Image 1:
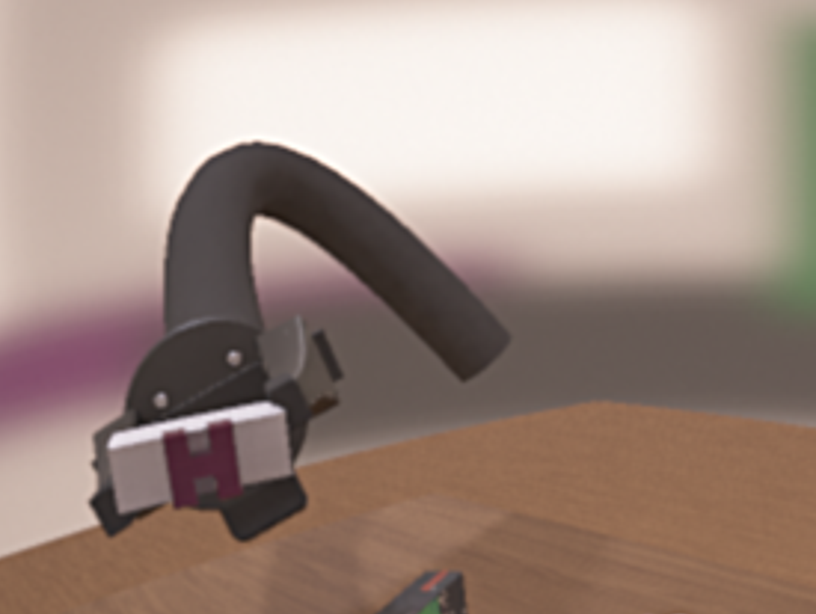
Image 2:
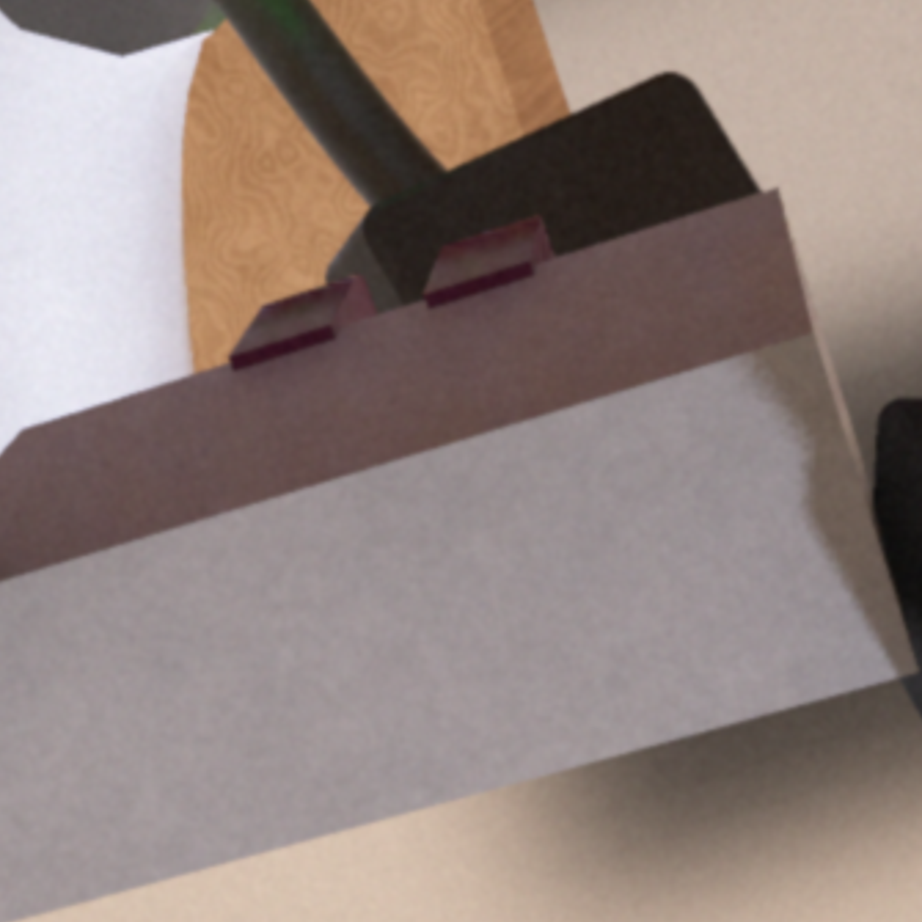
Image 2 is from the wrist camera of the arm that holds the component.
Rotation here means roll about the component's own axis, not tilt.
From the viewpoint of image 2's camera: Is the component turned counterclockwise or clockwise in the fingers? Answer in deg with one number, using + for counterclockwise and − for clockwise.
+19.3

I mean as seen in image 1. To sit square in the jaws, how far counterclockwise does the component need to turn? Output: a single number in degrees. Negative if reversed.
+19.3

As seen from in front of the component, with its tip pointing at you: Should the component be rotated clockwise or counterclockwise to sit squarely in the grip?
counterclockwise

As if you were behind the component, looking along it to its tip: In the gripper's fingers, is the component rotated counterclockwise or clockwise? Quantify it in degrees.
counterclockwise, 19.3°
